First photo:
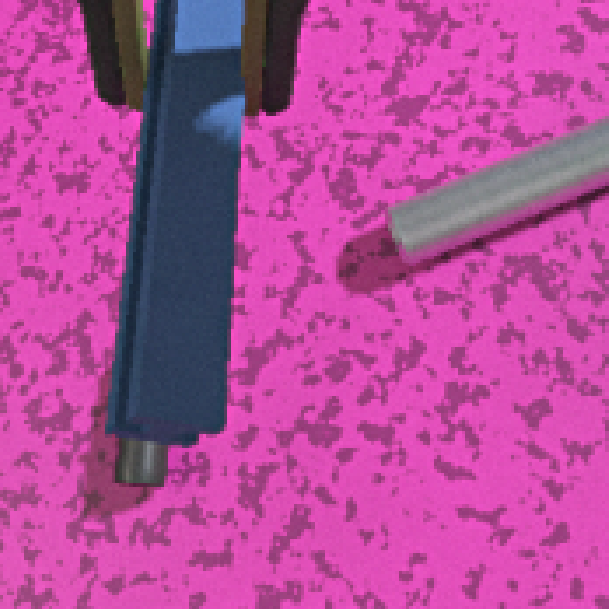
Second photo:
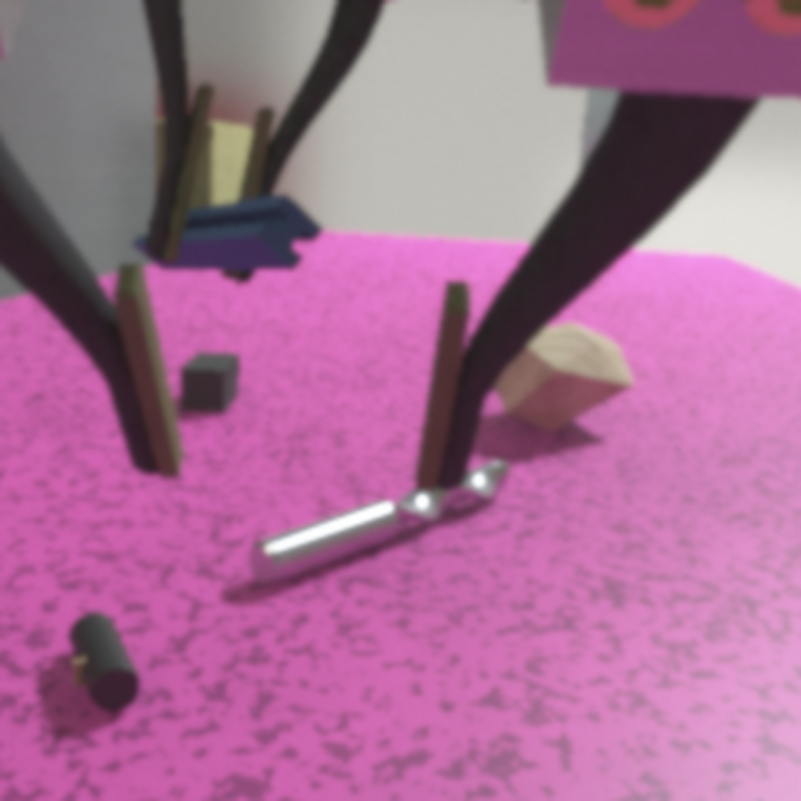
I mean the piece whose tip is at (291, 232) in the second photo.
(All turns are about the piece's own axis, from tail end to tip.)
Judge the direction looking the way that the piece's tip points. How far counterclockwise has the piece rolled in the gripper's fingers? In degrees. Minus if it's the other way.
25
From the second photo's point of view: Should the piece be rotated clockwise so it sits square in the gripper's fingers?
No
